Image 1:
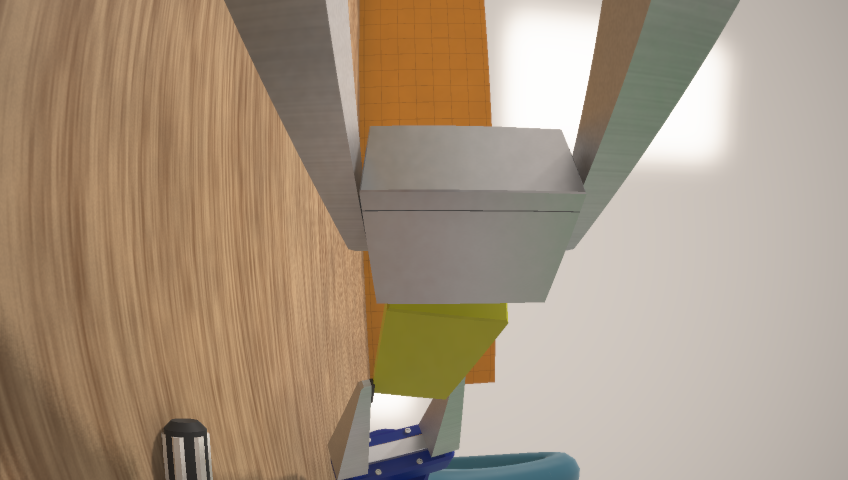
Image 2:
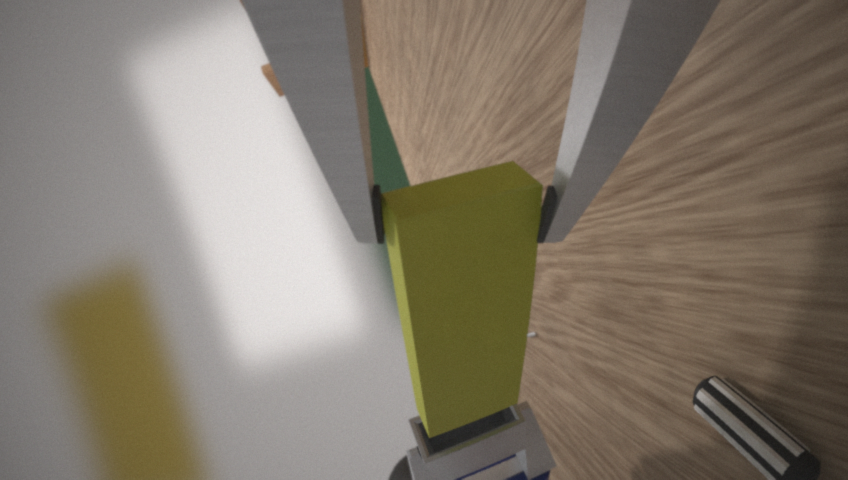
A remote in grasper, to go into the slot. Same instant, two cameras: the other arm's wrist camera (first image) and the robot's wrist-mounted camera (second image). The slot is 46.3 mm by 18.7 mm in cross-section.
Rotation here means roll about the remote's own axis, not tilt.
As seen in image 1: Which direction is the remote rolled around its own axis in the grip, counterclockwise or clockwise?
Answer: Clockwise
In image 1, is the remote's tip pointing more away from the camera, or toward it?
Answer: Toward
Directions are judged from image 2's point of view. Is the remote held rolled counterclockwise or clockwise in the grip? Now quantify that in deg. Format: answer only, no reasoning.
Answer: 20° counterclockwise
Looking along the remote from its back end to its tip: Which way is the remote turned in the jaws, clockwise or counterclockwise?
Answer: Counterclockwise
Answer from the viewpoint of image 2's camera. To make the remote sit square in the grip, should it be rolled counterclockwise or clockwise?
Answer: Clockwise
